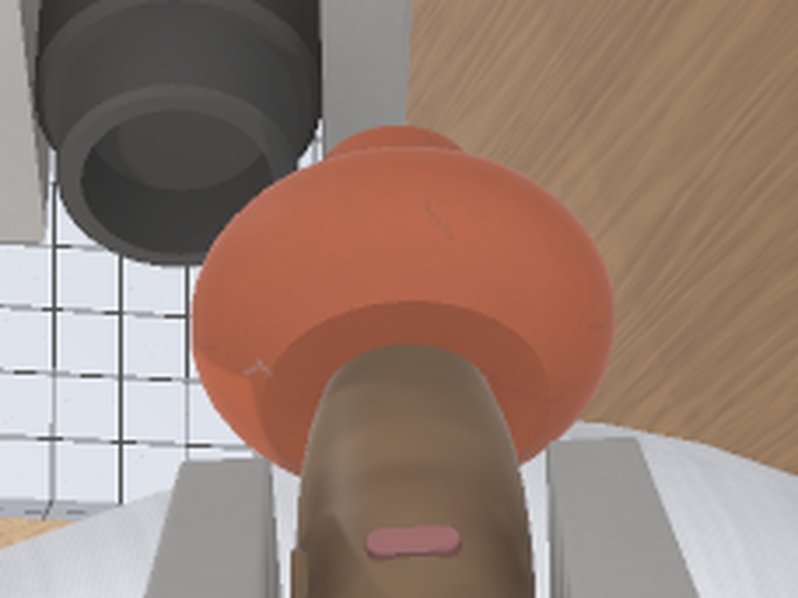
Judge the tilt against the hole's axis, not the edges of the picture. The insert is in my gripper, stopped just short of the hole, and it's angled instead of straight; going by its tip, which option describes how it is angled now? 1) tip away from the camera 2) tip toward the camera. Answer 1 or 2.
2

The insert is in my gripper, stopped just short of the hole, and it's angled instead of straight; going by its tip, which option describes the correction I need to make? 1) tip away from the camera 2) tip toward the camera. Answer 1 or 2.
1

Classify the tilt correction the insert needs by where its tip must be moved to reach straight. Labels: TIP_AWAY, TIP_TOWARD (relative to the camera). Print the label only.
TIP_AWAY

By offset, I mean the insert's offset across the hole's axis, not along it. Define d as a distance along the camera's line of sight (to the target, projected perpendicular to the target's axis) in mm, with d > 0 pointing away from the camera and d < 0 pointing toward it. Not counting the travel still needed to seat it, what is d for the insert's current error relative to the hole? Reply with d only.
-1

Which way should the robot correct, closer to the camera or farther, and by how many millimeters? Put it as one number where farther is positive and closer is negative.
+1 mm

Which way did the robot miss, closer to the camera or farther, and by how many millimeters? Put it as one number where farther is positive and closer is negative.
-1 mm

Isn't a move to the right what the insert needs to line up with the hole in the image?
No

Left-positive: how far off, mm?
-12 mm
